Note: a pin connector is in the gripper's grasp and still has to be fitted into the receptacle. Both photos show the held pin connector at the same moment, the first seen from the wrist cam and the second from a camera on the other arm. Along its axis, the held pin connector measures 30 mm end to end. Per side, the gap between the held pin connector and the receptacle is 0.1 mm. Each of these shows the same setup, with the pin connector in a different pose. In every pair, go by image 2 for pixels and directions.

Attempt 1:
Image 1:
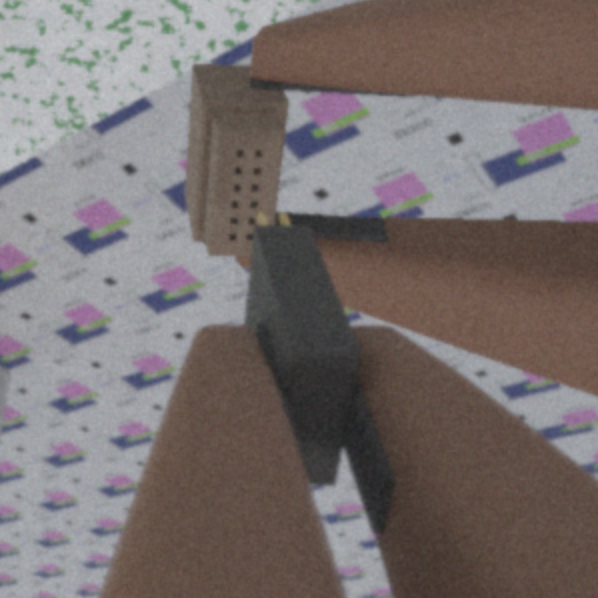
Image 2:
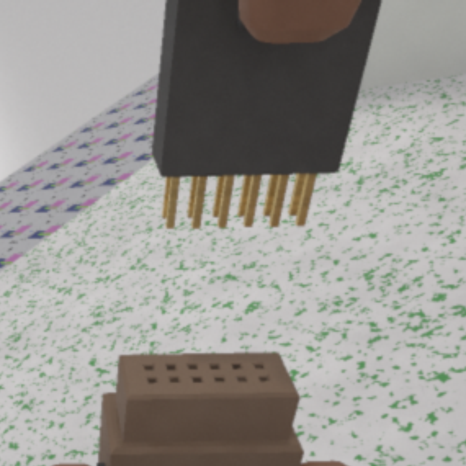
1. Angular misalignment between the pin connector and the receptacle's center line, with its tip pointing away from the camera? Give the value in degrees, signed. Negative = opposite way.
0

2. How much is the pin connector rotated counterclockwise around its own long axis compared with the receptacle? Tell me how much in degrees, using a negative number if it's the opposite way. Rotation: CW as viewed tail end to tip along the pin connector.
0

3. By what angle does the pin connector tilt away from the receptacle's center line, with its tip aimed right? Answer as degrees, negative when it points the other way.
0

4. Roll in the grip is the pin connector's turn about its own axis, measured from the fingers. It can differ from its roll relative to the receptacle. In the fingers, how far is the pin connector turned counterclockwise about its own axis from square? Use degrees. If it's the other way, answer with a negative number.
0

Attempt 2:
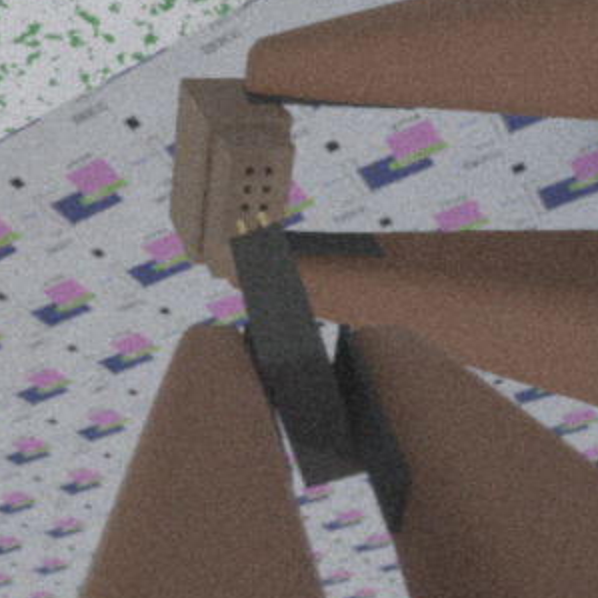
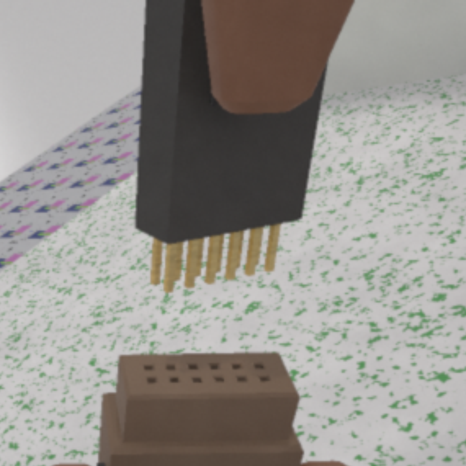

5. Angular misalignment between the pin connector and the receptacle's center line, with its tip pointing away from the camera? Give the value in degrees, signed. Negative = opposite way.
-7

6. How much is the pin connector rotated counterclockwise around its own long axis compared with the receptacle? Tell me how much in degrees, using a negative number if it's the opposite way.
24

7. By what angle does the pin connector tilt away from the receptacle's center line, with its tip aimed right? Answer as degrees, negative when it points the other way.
3

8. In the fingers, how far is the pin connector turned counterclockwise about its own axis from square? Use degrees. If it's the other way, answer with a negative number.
22

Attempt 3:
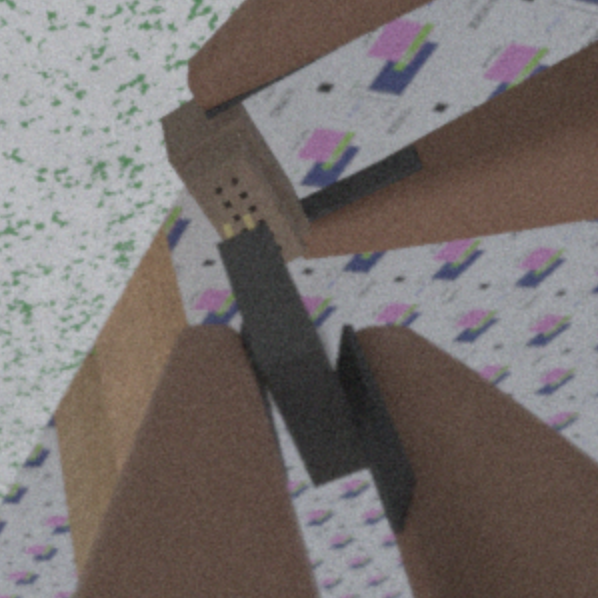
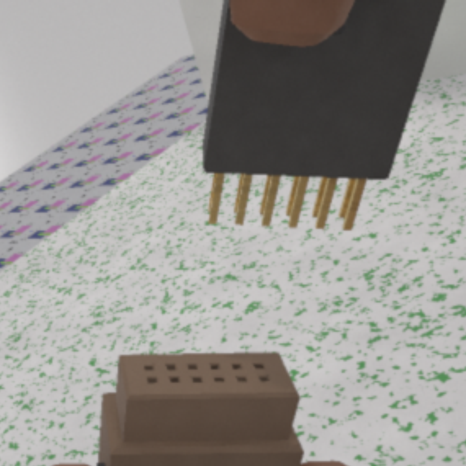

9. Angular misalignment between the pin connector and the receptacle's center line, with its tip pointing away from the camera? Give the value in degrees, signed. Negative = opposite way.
3

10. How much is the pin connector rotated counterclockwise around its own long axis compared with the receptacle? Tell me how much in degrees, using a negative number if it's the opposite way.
-9

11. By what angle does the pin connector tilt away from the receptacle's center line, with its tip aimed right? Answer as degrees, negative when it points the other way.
-1

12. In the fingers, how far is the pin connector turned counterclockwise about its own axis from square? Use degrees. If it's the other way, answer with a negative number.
25

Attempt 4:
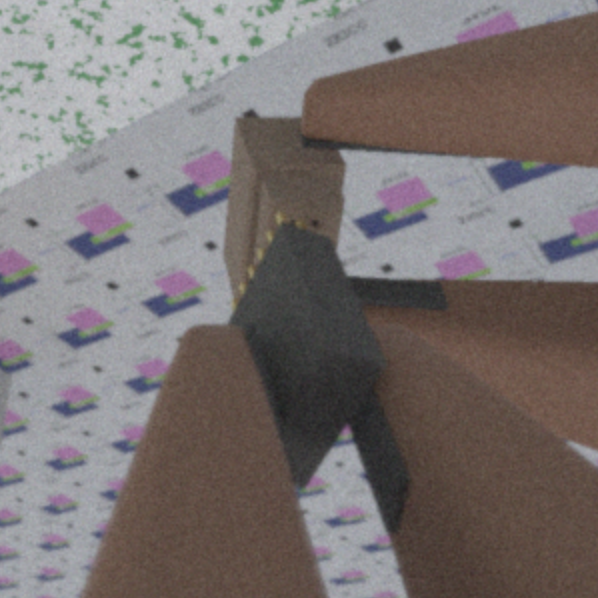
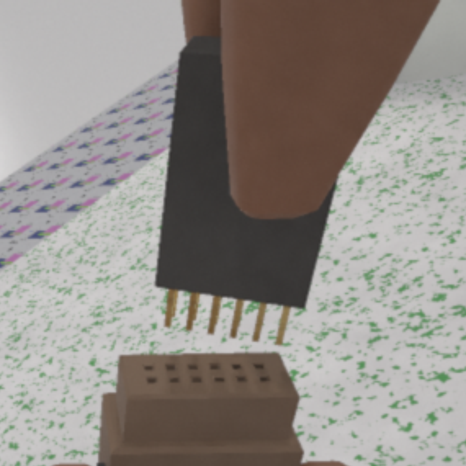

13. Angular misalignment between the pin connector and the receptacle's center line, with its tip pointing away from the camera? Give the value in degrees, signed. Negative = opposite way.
0

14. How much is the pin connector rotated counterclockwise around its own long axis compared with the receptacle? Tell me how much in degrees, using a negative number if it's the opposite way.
-20

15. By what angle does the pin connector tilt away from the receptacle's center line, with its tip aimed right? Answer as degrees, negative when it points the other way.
0

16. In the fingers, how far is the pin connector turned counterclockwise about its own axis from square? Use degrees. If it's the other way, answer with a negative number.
-20

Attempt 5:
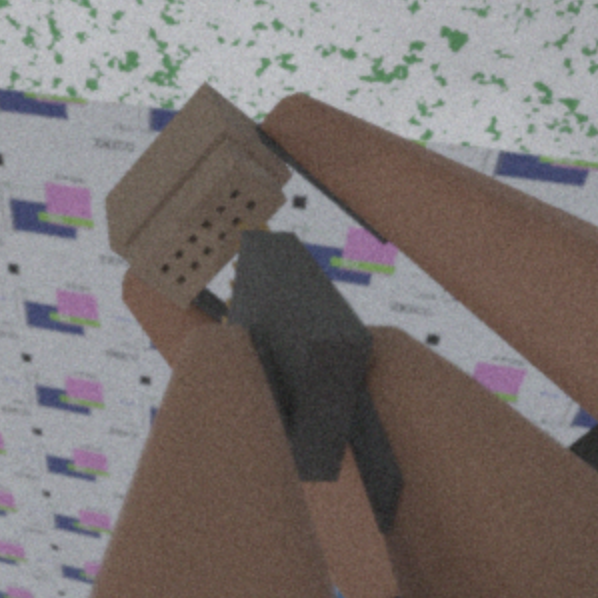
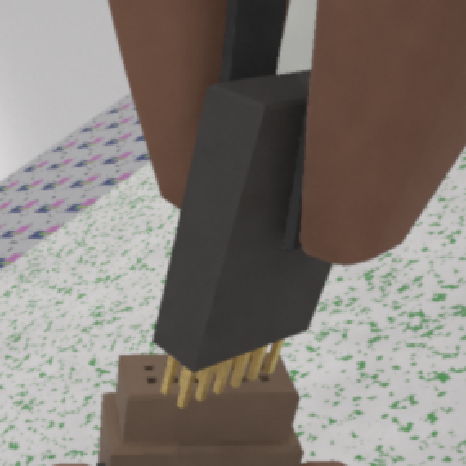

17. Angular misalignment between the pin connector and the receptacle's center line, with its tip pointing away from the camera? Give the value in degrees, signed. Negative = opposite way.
0

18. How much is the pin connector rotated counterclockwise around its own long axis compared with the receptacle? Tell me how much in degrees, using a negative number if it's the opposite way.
33

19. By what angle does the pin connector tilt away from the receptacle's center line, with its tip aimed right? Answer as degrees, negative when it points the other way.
-5

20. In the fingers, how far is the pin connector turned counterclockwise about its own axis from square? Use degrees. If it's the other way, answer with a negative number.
-5

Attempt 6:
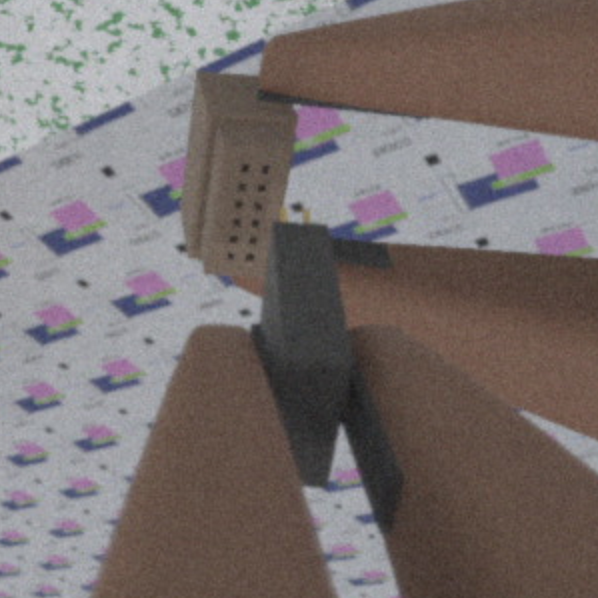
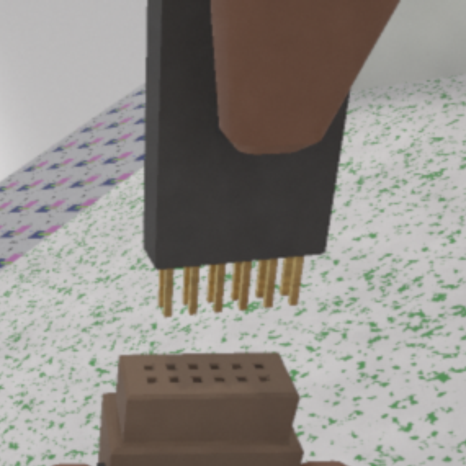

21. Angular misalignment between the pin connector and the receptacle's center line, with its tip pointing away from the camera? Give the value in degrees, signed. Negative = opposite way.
-5

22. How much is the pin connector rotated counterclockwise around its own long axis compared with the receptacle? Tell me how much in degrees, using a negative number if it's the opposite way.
3

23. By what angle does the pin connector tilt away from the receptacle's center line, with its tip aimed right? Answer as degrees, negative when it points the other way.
5

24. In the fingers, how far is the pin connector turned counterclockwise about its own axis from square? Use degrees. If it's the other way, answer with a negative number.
0
